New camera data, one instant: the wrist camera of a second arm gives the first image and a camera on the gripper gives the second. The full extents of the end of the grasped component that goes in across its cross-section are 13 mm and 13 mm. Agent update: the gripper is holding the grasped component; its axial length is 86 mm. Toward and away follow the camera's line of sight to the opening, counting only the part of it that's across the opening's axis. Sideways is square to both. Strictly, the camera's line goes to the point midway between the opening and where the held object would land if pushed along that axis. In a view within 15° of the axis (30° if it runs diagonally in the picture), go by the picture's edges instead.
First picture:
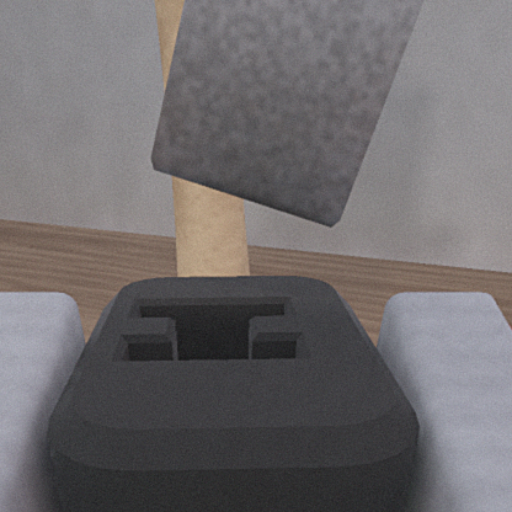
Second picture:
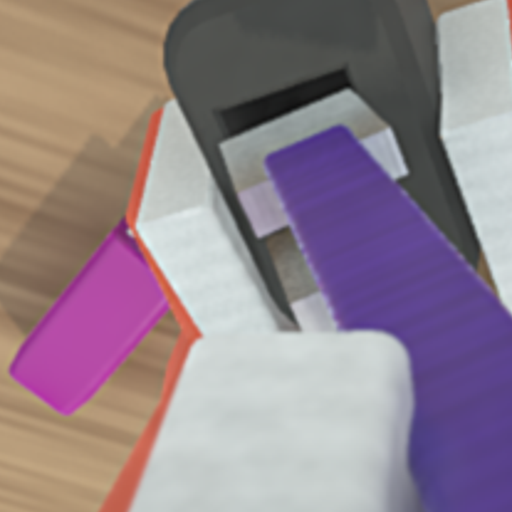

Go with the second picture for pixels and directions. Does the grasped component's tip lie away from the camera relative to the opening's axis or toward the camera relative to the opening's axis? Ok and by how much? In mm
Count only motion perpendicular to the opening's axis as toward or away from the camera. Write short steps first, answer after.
The second picture: tip at [313, 183], opening at [309, 159]
The first picture: tip at [240, 186], opening at [212, 324]
Let g be the gap along the axis, d the offset away from the second picture's camera, and s the offset to the right in the second picture
s ≈ 1.4 mm
In the second picture it looks 1.7 mm out along the axis: 0.33 g + 0.94 d - 0.01 s = 1.7
In the first picture it looks 10.2 mm out along the axis: 0.94 g - 0.22 d - 0.26 s = 10.2
Solving: g = 10.8 mm, d = -2.0 mm
Final answer: 2.0 mm toward

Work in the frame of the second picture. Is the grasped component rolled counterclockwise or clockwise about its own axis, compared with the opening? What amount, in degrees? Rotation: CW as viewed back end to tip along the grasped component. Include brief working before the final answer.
Across its tip, its midline runs from [254, 209] to [372, 158]
Matched to the opening, that would run from [254, 208] to [373, 159]
So it's rolled about 0°
Final answer: 0°

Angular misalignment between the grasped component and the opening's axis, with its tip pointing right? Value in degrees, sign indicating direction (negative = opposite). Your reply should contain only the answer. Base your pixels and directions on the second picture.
-11

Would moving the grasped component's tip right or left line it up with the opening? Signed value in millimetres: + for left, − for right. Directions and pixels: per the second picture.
1.4

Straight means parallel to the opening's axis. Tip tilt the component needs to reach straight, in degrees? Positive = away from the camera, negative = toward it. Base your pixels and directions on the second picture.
-14°

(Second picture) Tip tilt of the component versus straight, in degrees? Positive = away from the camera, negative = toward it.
+14°
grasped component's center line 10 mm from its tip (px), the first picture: [285, 32]
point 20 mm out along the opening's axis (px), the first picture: [205, 38]
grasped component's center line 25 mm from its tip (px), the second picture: [354, 250]
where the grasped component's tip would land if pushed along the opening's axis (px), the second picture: [329, 149]
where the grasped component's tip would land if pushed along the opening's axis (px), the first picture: [240, 323]
